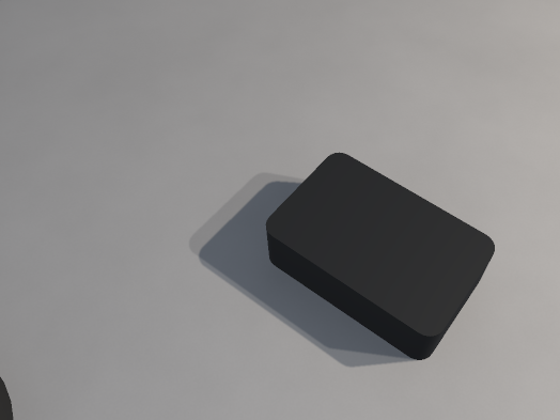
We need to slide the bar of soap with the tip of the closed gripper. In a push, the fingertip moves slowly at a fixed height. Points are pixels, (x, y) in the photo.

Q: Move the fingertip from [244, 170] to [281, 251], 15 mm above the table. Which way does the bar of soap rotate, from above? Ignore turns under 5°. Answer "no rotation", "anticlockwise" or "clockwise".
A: anticlockwise
